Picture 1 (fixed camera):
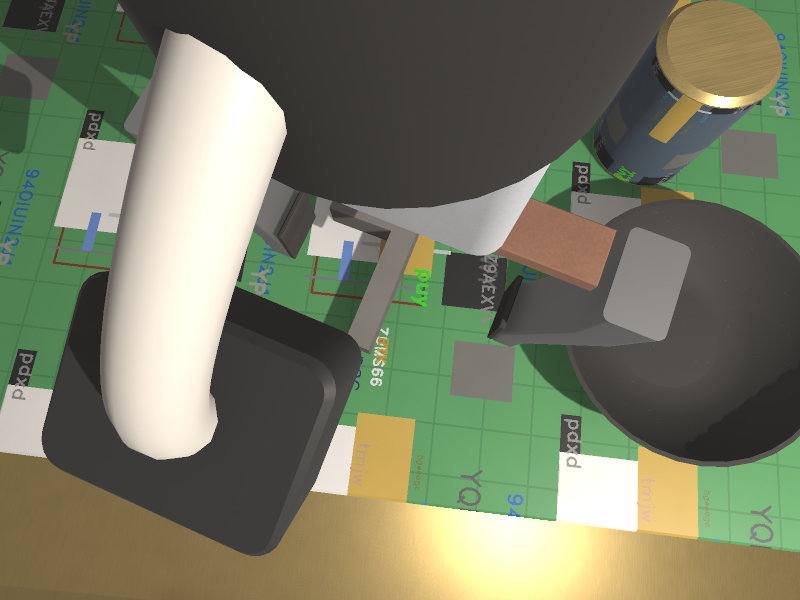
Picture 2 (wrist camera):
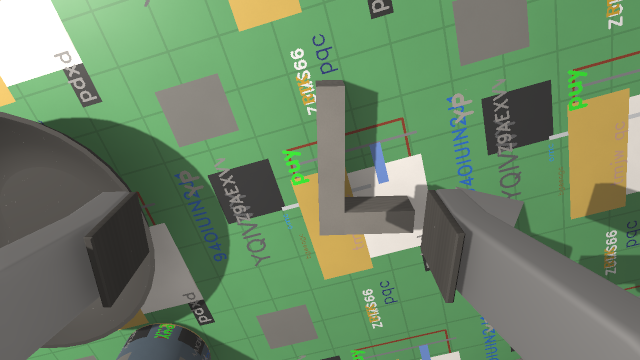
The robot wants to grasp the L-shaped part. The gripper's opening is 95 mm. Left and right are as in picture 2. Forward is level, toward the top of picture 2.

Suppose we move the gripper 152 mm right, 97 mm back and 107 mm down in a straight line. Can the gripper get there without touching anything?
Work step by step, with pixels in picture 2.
Path of the gripper's tip: [284, 221] to [517, 265]
Height above the table: 140 mm to 34 mm
Nothing is in the way.
Answer: Yes.
